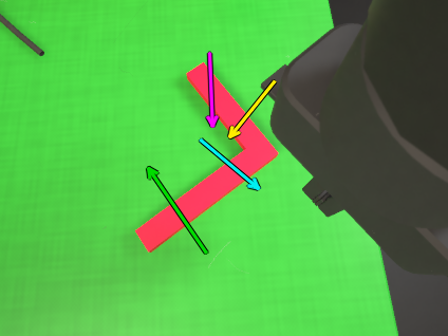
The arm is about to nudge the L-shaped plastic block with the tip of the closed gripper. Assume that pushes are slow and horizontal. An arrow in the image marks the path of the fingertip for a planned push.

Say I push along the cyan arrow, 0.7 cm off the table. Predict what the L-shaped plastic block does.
It slides along with almost no turn.
